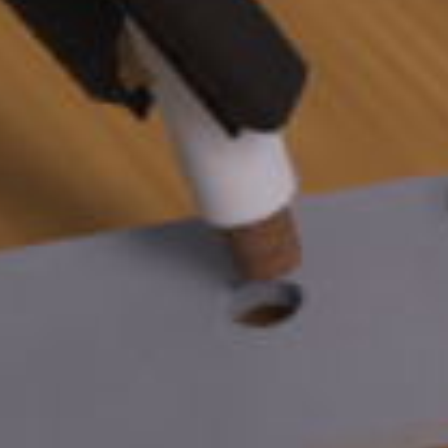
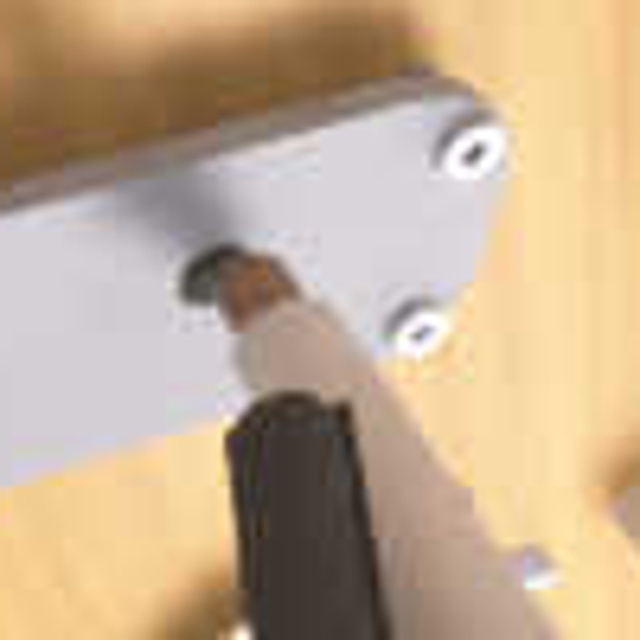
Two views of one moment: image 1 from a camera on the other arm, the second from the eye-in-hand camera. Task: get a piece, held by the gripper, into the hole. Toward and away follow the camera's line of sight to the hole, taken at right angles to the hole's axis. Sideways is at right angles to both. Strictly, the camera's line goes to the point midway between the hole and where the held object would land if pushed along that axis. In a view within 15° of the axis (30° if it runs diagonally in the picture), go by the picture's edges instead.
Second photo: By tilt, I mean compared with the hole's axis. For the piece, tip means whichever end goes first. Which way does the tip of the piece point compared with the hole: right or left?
Right

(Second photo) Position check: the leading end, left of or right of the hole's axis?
Right

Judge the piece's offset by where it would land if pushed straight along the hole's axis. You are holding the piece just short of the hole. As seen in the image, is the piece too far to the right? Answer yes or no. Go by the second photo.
Yes
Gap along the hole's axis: 3 mm
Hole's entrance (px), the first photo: (262, 300)
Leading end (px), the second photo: (249, 282)

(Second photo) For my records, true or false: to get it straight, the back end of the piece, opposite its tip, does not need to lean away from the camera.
False
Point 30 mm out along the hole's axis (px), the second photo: (448, 600)
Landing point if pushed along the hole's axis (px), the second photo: (231, 258)
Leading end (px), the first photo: (268, 261)
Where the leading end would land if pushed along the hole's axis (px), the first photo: (273, 286)
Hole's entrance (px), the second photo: (216, 276)

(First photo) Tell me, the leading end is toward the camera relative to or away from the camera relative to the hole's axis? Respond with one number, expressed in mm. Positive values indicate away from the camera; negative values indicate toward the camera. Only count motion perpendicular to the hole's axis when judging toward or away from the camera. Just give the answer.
+2

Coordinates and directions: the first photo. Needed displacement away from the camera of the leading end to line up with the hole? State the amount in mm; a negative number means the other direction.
-2
